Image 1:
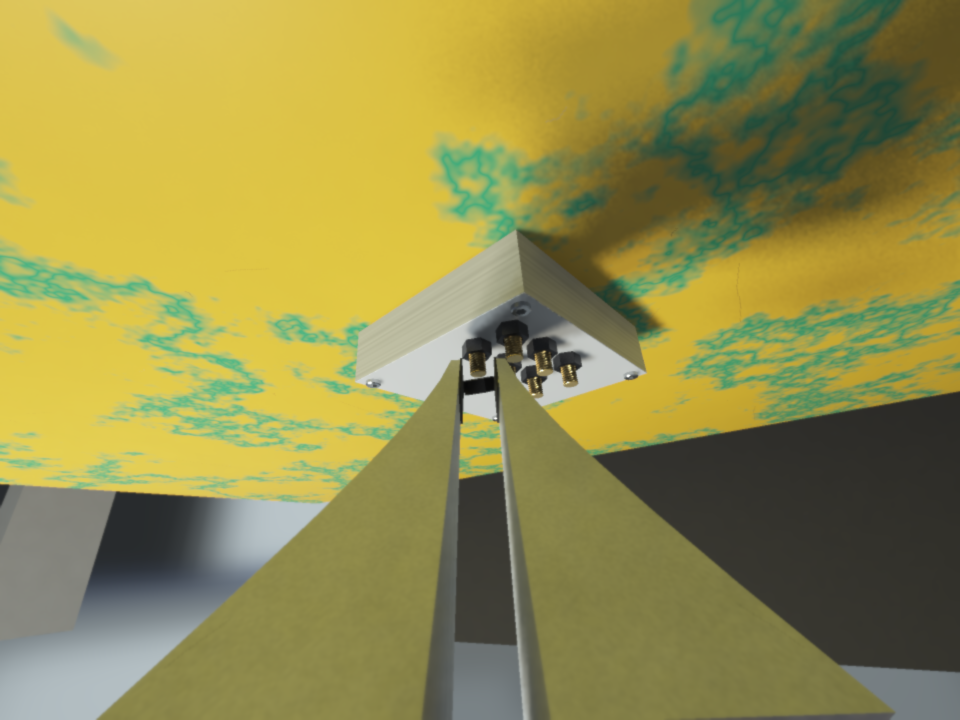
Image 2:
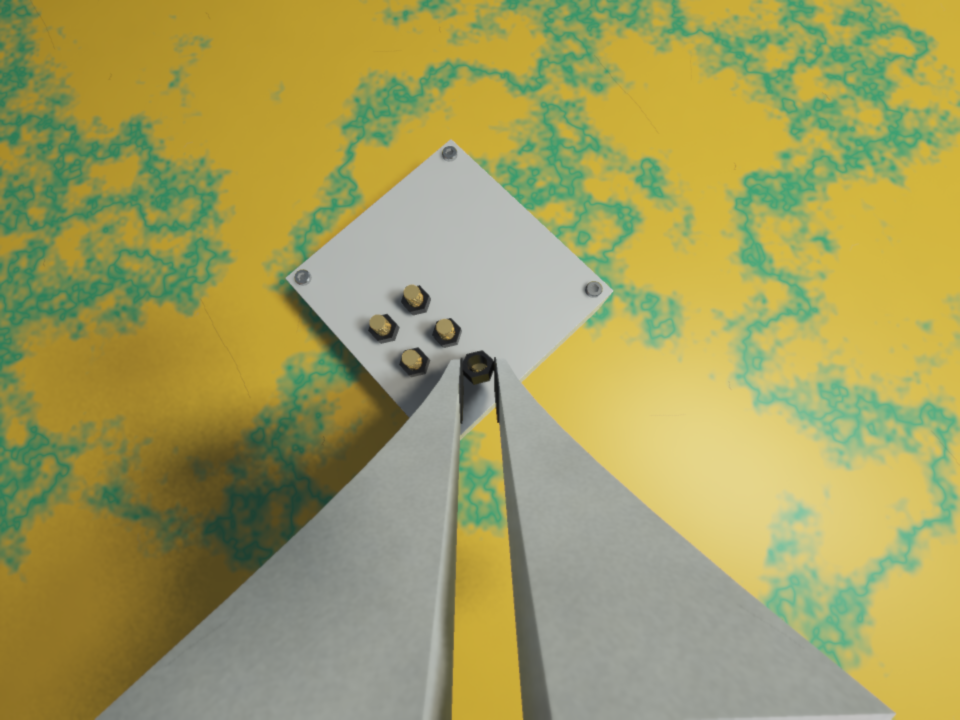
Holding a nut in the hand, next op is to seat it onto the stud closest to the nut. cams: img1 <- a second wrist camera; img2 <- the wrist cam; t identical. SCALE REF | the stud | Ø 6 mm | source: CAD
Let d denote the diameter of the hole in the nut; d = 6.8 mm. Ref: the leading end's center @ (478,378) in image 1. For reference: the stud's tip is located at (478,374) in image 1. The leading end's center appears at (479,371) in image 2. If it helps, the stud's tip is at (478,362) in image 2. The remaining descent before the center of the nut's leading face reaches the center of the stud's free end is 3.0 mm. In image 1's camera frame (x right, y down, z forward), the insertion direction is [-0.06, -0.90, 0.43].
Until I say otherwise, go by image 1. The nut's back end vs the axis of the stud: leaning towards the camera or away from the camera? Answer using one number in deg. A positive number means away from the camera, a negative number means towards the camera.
23
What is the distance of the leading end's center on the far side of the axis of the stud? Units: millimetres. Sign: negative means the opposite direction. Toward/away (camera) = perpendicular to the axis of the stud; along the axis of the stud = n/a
-3.8
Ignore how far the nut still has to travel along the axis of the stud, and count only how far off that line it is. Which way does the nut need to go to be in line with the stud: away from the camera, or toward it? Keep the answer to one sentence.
It needs to go away from the camera.
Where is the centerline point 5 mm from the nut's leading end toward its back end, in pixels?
(480,392)
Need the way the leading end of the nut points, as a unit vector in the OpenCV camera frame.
[-0.16, -0.99, 0.04]
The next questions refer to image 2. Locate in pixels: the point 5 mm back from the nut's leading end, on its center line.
(477,363)
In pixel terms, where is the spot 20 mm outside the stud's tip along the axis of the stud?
(476,350)
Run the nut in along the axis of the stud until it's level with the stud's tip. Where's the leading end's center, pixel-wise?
(479,373)
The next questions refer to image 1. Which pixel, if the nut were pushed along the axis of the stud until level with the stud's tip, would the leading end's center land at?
(477,370)
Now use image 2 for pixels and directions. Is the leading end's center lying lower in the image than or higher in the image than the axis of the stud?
lower
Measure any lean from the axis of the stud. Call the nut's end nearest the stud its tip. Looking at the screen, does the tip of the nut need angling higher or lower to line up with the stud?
Higher
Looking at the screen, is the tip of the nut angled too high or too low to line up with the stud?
Too low
